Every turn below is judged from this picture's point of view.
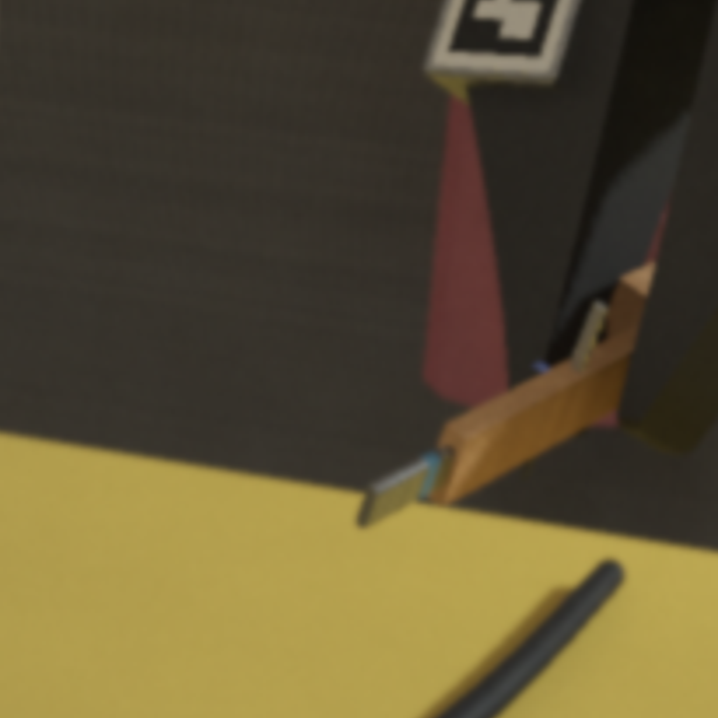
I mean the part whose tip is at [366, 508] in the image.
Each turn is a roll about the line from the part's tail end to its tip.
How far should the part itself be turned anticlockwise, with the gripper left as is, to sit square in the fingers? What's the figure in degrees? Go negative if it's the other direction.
+28

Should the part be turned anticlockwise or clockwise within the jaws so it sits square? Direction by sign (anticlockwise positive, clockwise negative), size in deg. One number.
+28
